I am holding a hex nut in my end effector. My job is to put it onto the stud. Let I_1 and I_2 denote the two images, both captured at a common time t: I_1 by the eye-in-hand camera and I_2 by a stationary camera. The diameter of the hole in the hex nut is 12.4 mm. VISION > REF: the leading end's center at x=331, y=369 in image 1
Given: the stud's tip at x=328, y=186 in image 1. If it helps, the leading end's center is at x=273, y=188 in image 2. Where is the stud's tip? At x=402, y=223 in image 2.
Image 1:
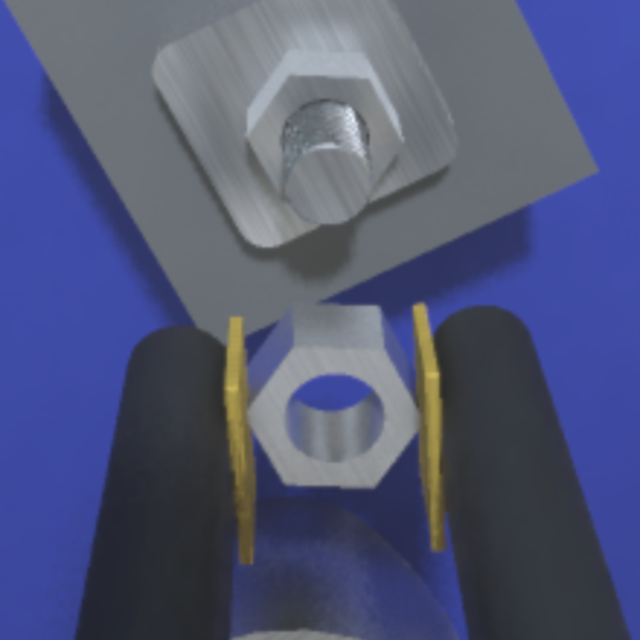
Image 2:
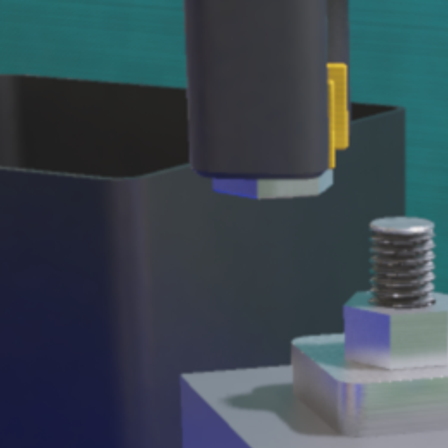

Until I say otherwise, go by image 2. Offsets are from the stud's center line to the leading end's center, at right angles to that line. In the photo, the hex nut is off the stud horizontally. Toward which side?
The left side
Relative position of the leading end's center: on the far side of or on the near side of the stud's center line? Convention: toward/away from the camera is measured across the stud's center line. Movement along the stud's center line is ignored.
far side
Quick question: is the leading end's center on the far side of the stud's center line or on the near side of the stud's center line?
far side
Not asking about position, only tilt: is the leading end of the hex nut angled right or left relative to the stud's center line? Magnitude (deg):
0.0°
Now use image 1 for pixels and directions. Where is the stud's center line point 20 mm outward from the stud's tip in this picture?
x=335, y=264
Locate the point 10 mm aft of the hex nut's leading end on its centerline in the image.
x=334, y=417
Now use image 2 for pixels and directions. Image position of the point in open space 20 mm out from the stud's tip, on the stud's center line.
x=401, y=110
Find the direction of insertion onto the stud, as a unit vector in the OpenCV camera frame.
[-0.02, 0.93, 0.36]
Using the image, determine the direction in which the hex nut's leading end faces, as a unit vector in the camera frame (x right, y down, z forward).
[-0.02, 0.93, 0.36]
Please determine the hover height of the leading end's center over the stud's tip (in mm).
5.5
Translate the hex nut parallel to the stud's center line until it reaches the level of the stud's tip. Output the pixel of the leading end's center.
x=274, y=218
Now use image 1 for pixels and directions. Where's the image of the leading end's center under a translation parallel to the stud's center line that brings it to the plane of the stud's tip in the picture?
x=329, y=345
